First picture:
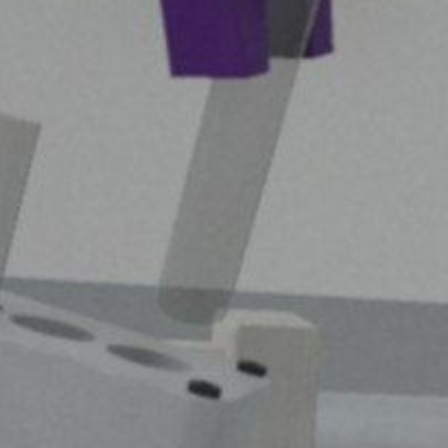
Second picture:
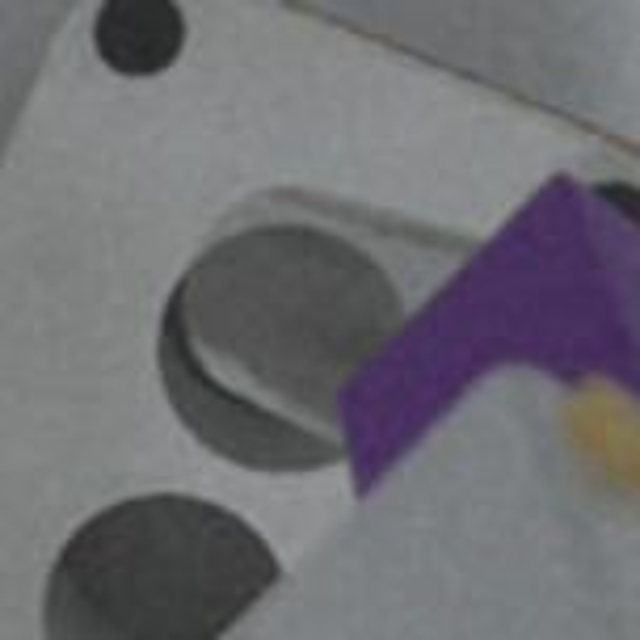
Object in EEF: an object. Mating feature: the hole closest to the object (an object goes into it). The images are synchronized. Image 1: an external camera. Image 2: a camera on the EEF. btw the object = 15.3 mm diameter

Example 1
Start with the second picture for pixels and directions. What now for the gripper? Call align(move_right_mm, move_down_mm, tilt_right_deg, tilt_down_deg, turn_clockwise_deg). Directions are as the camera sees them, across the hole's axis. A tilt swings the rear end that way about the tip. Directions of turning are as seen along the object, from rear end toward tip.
align(0.5, 5.6, -20, -2, 0)
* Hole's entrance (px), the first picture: (149, 358)
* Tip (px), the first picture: (190, 307)
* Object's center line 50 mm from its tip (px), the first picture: (251, 88)
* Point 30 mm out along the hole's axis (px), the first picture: (186, 218)
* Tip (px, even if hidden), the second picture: (282, 292)
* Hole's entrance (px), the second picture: (283, 349)
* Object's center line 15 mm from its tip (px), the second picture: (371, 327)
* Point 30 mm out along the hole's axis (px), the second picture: (298, 411)
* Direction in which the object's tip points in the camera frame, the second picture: [-0.21, -0.13, 0.97]
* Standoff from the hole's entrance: 12.3 mm
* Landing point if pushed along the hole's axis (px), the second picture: (277, 274)
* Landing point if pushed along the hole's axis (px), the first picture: (175, 363)
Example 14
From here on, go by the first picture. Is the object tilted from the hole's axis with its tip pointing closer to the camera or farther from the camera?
Farther
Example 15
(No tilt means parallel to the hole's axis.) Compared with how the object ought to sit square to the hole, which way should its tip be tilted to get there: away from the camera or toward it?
Toward it
